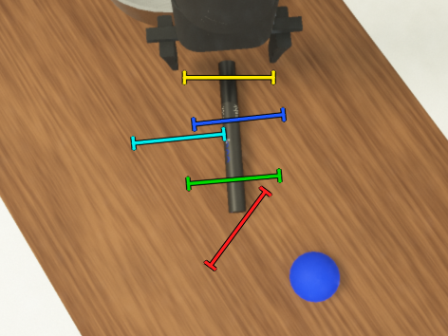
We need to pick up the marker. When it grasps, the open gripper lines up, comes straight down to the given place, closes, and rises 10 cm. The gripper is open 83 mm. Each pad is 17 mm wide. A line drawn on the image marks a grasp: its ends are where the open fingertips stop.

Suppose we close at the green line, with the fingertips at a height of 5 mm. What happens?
It's held firmly, and lifts cleanly.
